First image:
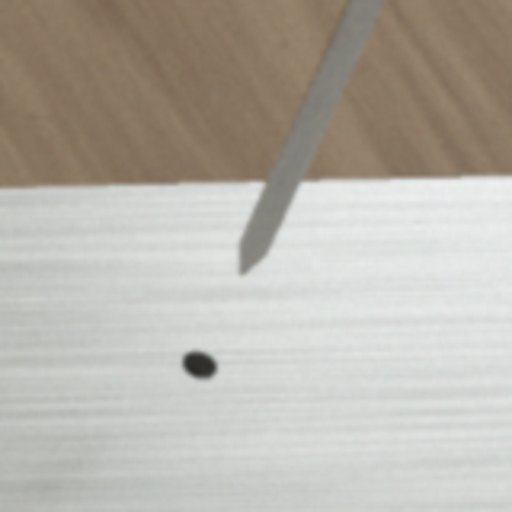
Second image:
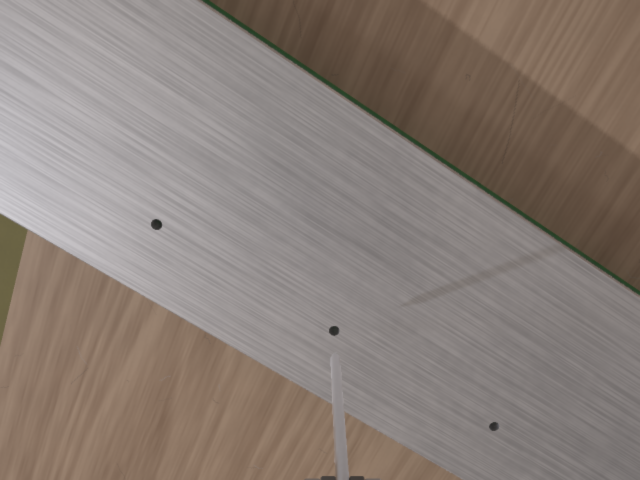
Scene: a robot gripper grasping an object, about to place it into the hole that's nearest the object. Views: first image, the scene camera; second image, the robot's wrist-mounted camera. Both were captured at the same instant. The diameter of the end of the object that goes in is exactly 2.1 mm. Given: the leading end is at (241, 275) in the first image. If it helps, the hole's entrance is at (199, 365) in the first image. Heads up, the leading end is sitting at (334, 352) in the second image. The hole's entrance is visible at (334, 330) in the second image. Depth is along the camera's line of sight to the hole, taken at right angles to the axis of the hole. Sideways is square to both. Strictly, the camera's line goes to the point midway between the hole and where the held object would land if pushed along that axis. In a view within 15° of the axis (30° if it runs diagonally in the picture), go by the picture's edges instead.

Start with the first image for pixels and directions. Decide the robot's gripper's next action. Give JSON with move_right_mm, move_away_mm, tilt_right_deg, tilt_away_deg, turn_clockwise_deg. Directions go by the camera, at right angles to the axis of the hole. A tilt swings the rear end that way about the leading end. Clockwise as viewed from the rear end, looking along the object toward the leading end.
{"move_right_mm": 0.0, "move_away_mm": -0.1, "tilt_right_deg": 0, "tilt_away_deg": 0, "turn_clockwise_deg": 0}
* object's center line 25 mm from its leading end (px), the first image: (349, 36)
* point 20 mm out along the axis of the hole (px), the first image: (276, 195)
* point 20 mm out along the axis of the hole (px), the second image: (336, 372)
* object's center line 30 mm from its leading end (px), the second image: (339, 432)
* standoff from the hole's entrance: 11.0 mm
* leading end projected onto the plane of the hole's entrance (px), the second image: (333, 330)
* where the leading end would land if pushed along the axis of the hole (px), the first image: (200, 364)
